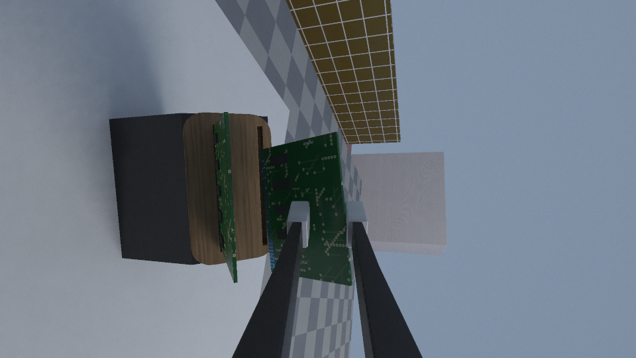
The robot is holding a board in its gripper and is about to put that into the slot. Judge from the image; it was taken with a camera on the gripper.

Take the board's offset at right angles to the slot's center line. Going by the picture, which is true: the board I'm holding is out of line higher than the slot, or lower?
lower
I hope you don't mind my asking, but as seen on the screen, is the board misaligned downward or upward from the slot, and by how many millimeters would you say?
Downward, 14 mm
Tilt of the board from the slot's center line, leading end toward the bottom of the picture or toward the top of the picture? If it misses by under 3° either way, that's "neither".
Down
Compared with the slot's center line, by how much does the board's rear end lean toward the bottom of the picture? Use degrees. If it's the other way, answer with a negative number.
-7
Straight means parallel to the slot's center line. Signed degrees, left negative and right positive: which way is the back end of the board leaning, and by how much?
+26°
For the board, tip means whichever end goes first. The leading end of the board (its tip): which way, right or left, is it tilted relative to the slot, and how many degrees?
Left, 26°
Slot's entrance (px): (262, 186)
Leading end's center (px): (266, 210)
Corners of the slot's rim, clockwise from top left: (257, 126), (261, 126), (267, 244), (262, 244)
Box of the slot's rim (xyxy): [257, 126, 267, 244]
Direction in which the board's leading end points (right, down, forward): [-0.78, 0.07, 0.63]
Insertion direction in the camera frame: [-0.43, -0.07, 0.90]
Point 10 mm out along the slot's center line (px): (266, 188)
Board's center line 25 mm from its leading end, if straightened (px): (277, 218)
